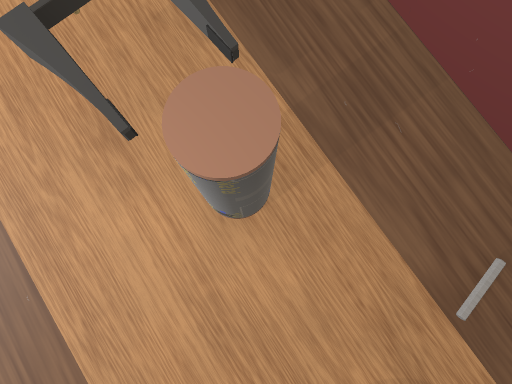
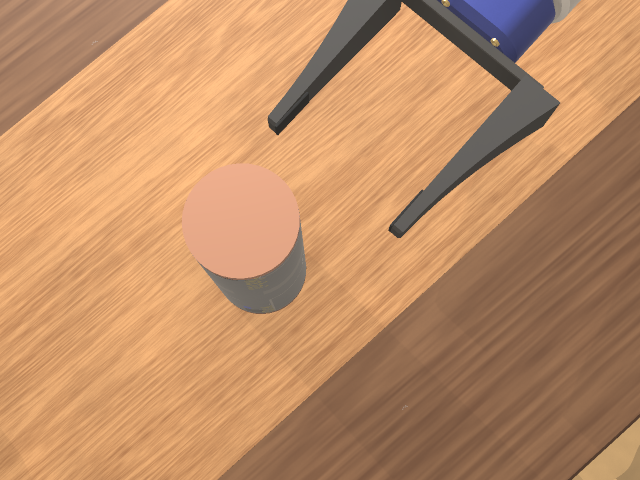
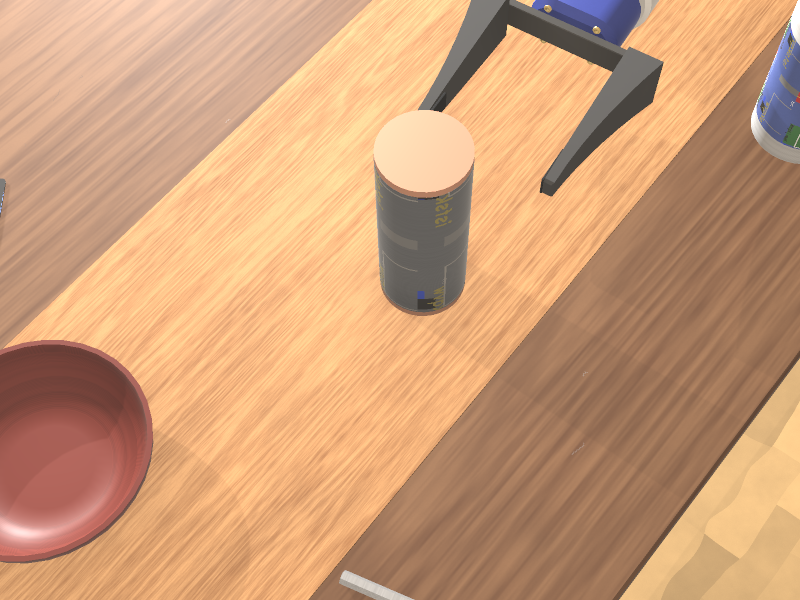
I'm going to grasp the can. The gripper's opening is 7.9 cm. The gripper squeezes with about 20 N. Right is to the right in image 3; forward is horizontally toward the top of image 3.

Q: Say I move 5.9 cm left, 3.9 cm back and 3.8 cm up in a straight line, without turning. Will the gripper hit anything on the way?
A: Yes
